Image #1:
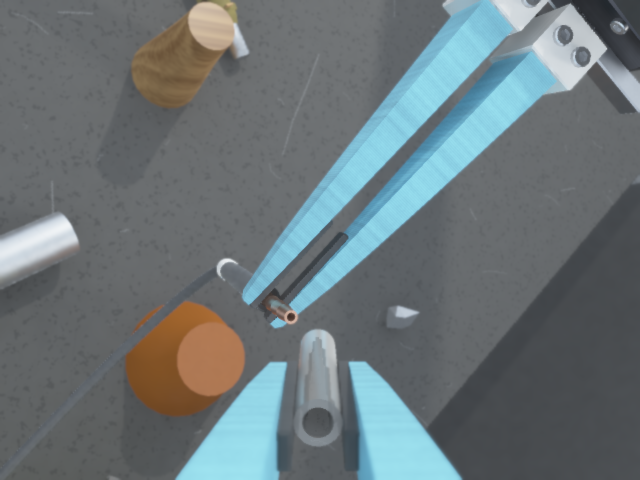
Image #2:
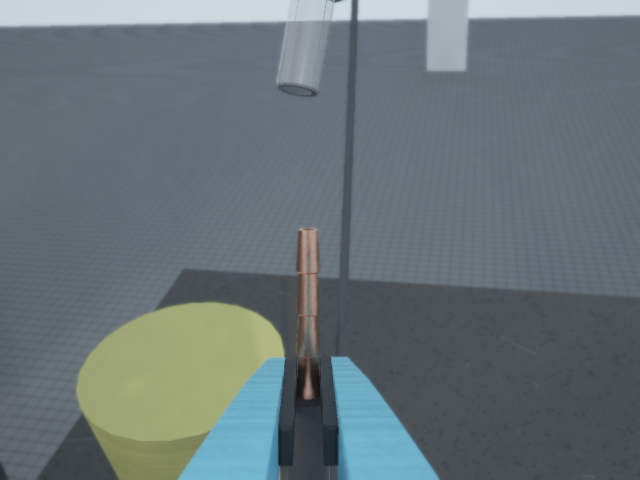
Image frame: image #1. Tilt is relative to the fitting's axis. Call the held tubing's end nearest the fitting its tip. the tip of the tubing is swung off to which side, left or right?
right
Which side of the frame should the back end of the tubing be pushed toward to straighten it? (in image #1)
Right
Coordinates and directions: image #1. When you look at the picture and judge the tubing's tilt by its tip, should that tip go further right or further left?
The tip should go further left.
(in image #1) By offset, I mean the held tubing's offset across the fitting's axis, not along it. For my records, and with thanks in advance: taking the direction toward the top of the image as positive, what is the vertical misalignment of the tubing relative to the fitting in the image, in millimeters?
-2.1 mm
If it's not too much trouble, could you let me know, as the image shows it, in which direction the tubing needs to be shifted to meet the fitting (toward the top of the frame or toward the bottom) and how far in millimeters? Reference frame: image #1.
Toward the top of the frame, 2.1 mm
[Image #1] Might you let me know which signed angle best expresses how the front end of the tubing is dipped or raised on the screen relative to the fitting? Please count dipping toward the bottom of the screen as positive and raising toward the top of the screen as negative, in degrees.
-3°
